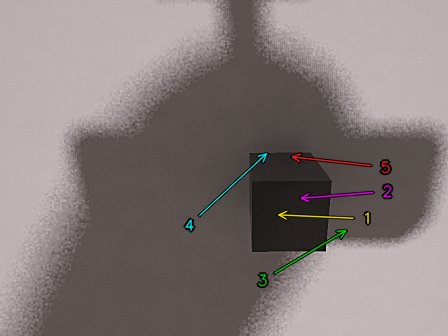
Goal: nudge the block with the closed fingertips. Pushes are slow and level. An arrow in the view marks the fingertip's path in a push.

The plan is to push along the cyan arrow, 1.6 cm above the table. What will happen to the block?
It slides, and turns clockwise by about 35° (seen from above).
